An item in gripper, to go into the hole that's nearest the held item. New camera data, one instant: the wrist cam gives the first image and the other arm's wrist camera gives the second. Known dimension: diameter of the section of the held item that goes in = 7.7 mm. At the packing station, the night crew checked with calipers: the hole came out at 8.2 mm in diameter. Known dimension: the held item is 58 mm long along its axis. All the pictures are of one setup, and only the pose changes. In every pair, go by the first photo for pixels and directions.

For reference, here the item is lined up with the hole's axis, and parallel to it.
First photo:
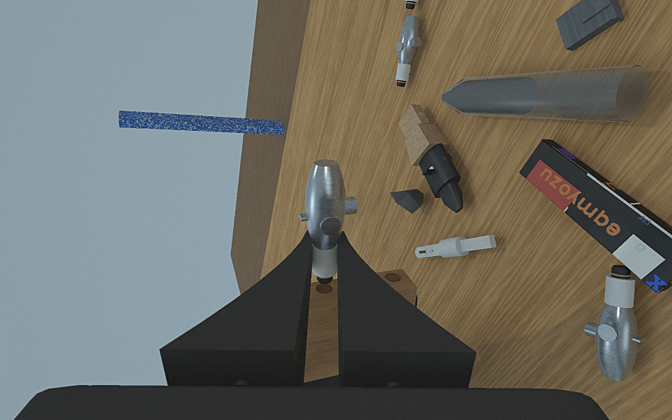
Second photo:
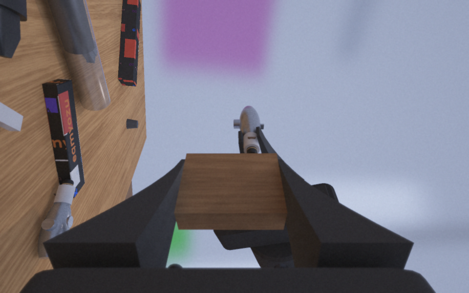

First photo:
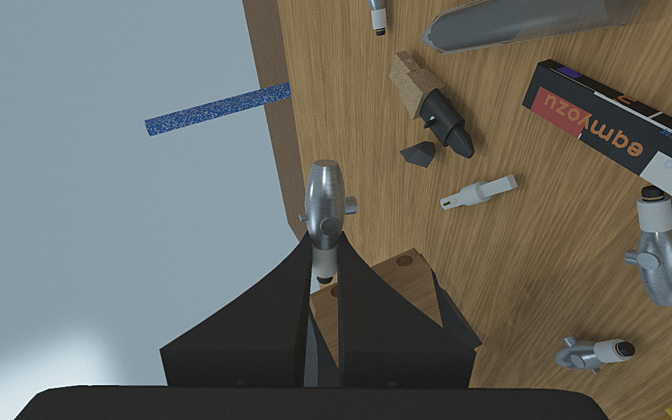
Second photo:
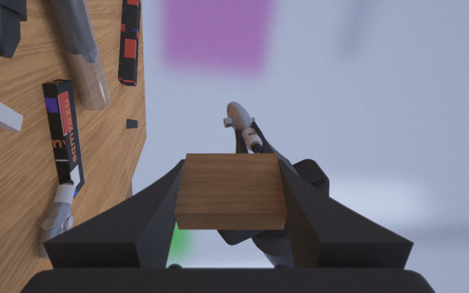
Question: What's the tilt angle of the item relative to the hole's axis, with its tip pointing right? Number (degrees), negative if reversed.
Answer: -19

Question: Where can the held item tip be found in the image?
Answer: [324, 280]

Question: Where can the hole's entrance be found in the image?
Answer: [338, 290]

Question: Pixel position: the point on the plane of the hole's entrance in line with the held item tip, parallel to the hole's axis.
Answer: [330, 293]

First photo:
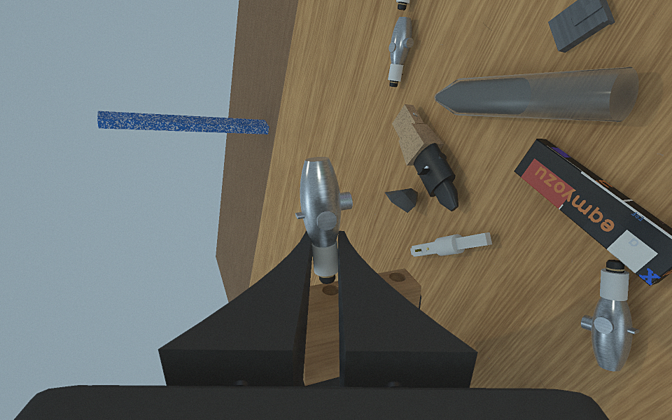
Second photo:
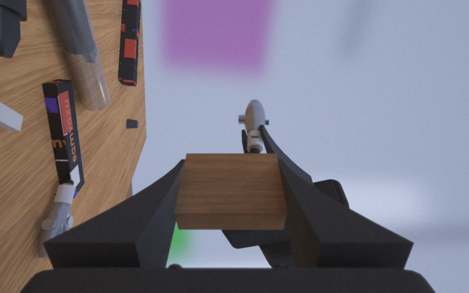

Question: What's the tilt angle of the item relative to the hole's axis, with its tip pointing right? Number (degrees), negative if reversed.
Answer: 5

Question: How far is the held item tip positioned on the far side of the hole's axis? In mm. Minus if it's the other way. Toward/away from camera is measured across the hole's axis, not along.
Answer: -2.0

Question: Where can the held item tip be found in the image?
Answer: [327, 280]

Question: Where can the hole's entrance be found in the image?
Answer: [330, 289]

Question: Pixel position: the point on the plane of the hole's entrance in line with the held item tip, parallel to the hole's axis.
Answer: [327, 292]
